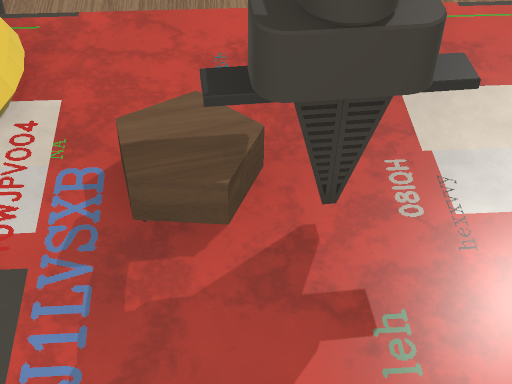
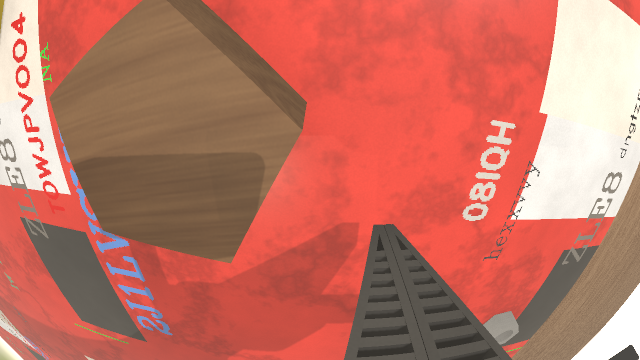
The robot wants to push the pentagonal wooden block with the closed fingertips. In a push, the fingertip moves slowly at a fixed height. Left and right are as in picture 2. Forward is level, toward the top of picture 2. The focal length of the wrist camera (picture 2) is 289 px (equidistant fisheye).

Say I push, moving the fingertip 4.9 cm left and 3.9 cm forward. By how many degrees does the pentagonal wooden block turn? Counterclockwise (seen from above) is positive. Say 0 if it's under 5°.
15
